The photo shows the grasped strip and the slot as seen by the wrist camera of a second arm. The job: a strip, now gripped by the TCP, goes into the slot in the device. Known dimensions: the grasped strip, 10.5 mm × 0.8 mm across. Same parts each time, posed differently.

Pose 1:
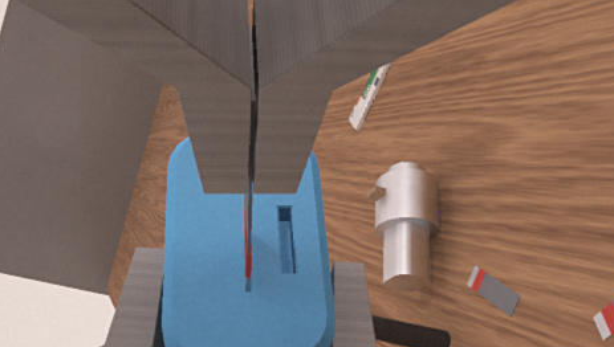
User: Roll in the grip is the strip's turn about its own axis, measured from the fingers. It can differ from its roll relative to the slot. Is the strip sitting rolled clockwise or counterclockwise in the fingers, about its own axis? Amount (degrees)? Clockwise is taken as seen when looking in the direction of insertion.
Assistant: 0°
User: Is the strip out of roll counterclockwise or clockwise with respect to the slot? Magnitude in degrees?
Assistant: 0°
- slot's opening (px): (287, 238)
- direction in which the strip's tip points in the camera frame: [-0.11, 0.53, 0.84]

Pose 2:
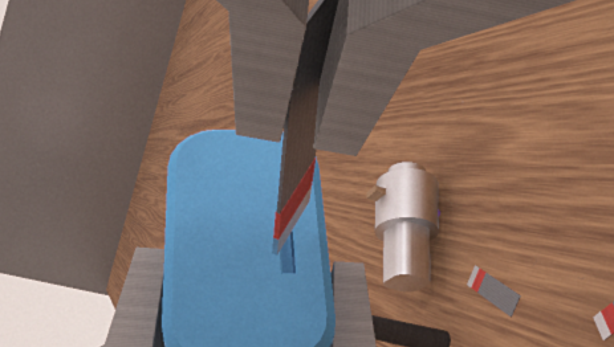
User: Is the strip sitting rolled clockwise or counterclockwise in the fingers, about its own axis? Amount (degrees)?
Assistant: 21° clockwise
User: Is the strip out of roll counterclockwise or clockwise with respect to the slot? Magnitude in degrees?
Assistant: 30° clockwise
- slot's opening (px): (287, 238)
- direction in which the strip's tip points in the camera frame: [-0.11, 0.53, 0.84]
